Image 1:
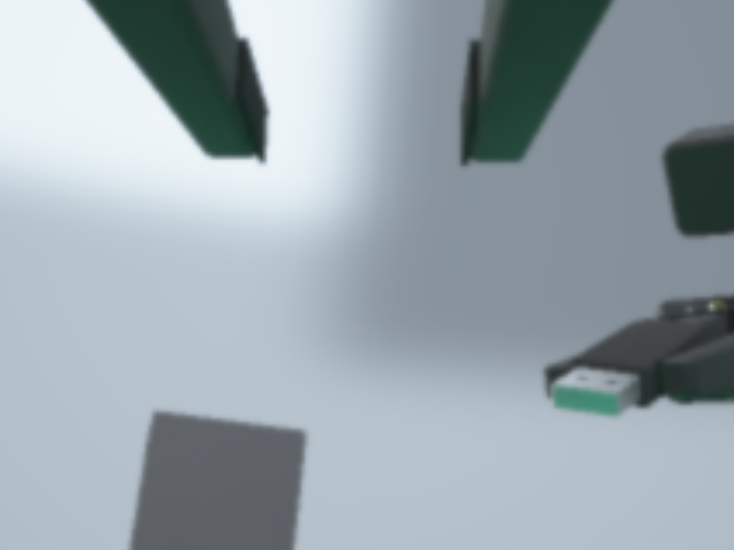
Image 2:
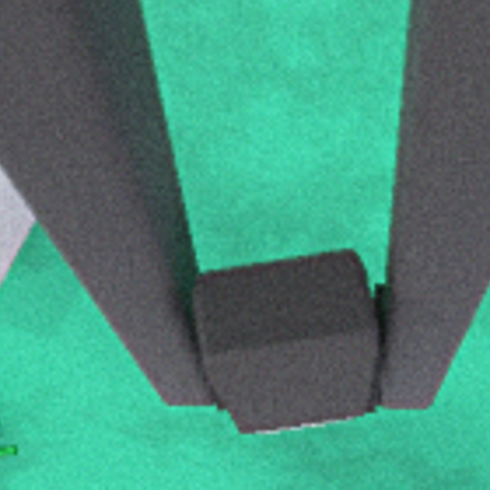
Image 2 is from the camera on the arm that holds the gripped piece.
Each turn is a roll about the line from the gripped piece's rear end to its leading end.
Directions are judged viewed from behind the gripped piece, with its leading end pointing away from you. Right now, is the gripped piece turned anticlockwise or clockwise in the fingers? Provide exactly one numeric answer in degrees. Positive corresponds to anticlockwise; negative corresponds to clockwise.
10
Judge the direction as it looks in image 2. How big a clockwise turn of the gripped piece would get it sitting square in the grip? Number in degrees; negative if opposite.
10
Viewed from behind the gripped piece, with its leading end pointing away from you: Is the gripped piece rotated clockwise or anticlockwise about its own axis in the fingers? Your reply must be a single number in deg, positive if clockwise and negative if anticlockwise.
-10
